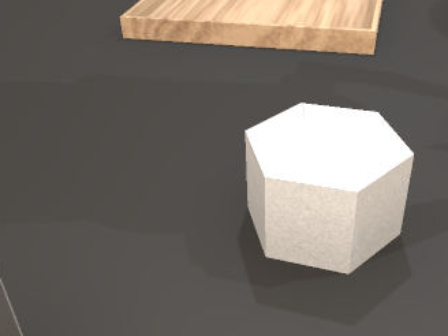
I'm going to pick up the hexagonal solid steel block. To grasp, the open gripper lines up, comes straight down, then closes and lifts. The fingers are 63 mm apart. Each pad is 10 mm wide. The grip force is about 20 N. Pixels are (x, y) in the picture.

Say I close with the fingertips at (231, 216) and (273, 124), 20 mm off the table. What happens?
It slips out as the fingers close.
